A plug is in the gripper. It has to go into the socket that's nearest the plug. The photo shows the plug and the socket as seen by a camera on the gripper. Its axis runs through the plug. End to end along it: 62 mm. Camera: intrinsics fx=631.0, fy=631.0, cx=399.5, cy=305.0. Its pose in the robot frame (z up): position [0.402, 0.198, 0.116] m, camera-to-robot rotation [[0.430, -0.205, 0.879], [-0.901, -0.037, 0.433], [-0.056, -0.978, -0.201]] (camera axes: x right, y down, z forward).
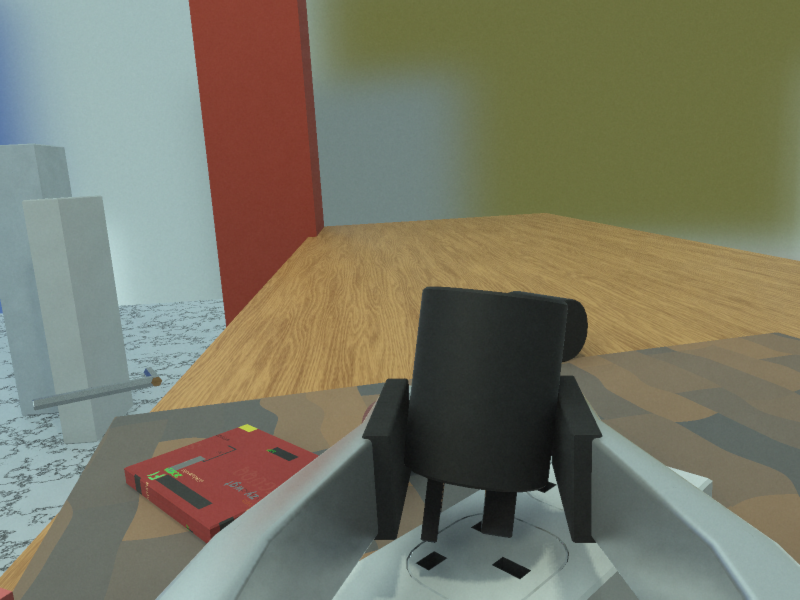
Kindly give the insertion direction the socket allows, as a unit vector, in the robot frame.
[0.00, 0.00, -1.00]
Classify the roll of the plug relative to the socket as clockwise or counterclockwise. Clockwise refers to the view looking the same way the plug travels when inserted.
counterclockwise
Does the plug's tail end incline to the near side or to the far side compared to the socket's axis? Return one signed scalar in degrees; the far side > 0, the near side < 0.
13
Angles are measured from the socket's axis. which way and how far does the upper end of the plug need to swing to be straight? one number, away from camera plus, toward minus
-13°
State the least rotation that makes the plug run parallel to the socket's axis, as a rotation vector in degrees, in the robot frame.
[-4, -15, 0]
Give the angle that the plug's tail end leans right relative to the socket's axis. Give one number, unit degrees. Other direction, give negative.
9
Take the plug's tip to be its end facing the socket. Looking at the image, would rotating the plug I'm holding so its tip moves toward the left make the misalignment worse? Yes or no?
Yes
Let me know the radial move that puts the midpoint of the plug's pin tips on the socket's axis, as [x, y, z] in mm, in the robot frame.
[-2.5, -6.1, 0.0]
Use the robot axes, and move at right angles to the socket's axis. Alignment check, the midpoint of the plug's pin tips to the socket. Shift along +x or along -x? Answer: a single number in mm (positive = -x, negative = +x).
2.5
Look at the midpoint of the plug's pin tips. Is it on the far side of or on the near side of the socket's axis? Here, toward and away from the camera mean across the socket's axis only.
far side
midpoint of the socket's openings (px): (487, 555)
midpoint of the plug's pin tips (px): (467, 529)
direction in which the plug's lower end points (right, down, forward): [-0.12, 0.99, -0.01]
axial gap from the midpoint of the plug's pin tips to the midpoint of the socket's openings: 4.8 mm
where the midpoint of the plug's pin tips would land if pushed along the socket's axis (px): (468, 545)
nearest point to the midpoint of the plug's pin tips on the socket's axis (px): (486, 539)
